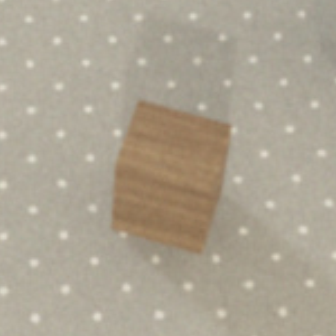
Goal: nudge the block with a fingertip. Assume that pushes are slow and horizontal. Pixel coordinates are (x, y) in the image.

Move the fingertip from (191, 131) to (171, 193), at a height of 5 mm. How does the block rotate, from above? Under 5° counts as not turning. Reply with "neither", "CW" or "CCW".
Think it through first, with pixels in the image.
In the image, it goes mostly down.
The center of mass is at (170, 178). Projected to the push's height, it's at (167, 204).
The push's line passes through the center of mass.
Pushing down, through the center of mass, slides it with almost no turn.
Answer: neither
